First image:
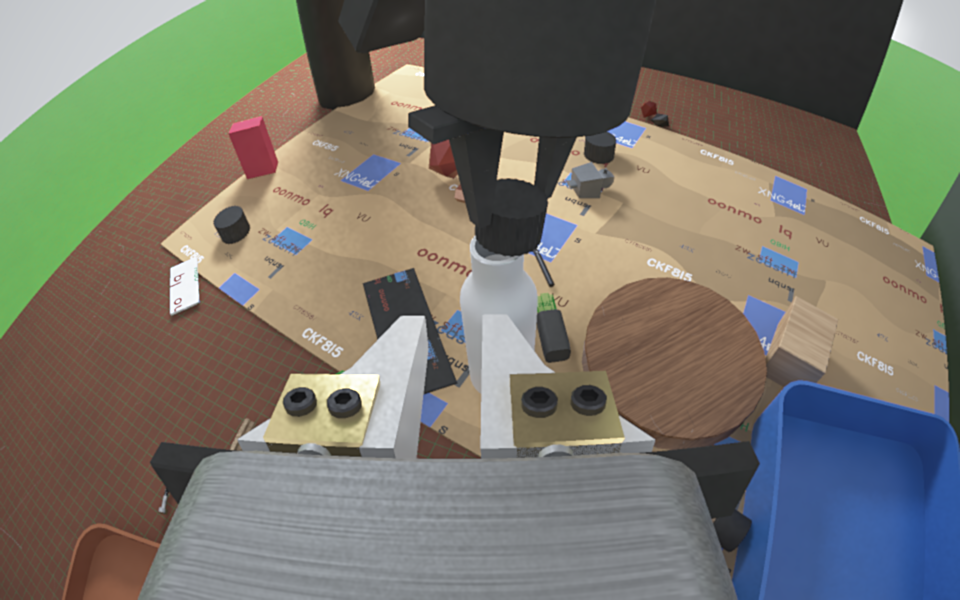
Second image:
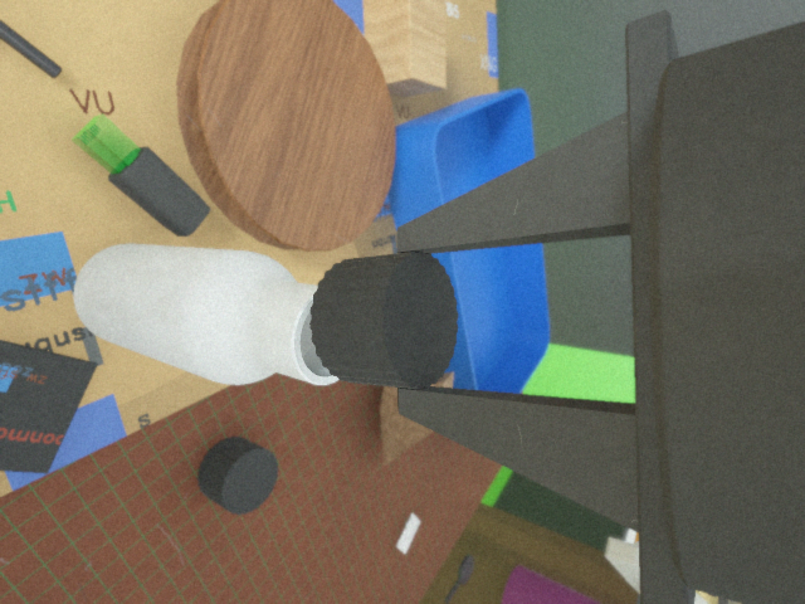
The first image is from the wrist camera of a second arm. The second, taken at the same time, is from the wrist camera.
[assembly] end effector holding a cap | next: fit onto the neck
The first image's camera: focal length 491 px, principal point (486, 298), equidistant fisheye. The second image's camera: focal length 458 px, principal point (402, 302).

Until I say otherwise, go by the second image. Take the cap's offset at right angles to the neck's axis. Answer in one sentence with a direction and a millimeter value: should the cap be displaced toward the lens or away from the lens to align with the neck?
It should be displaced 1.5 mm toward the lens.

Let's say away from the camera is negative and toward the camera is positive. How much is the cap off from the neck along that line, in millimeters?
-1.5 mm

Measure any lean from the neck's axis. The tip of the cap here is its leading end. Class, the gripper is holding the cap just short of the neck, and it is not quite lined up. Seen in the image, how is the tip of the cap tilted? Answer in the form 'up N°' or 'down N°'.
down 8°

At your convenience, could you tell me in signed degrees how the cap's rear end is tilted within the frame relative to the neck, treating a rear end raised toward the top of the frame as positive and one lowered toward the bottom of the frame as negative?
+8°

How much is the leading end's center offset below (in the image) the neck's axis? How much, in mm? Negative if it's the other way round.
-4.8

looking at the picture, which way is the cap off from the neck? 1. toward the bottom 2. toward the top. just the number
2
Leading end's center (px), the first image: (508, 234)
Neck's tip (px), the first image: (496, 245)
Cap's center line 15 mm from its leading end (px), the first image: (511, 205)
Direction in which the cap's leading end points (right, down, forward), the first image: [-0.07, 0.69, 0.72]
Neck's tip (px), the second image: (331, 336)
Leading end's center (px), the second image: (355, 320)
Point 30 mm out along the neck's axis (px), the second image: (438, 359)
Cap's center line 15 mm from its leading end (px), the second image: (408, 319)
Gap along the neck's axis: 5.1 mm
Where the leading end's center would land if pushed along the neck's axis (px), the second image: (340, 317)
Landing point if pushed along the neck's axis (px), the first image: (508, 242)

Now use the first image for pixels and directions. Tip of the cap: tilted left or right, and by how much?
Left by 7°

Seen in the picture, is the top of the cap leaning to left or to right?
right

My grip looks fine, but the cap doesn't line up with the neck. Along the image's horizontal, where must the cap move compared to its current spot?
To the left of it.
